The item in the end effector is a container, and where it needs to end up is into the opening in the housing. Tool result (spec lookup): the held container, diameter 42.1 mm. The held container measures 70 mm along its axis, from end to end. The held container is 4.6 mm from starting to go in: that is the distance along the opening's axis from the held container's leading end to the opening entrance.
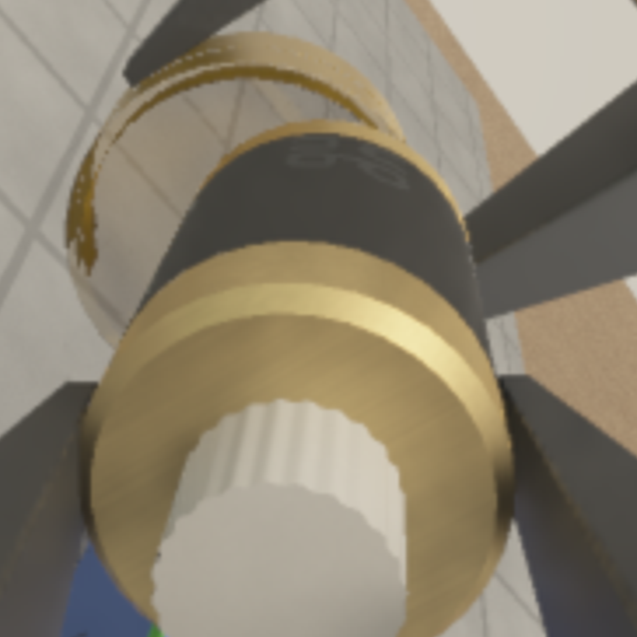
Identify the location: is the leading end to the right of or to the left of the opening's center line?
Right
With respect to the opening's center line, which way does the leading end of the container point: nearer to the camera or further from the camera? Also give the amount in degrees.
Further, 0.2°
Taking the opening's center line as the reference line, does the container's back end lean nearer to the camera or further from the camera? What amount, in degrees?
Nearer, 0.2°
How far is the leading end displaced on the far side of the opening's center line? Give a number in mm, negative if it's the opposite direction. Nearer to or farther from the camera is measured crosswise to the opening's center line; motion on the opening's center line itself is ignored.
0.2
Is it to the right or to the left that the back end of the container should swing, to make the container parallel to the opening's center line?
Right
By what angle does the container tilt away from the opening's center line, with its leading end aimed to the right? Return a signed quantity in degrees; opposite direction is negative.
5.7
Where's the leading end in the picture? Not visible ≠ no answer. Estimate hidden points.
(325, 251)
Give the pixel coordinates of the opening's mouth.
(248, 240)
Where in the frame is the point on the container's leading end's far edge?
(326, 368)
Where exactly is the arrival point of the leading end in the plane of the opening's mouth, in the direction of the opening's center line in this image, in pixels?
(324, 239)
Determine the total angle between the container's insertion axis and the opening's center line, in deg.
5.7°
